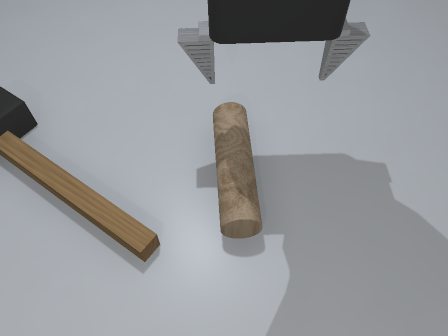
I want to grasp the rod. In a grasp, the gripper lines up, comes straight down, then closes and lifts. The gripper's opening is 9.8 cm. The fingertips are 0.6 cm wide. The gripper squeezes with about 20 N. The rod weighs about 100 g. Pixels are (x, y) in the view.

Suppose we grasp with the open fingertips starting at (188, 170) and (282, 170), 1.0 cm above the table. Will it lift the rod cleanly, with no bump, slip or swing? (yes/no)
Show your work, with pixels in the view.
Way in: clear.
The fingers overlap it by 2.9 cm from their tips.
Width at the pads: 3.8 cm
Once gripped, the pads press on it head-on.
Weight: about 100 g
Center of mass: (234, 165), 0.1 cm horizontally from the middle of where it's gripped
The pads can hold that.
Answer: yes
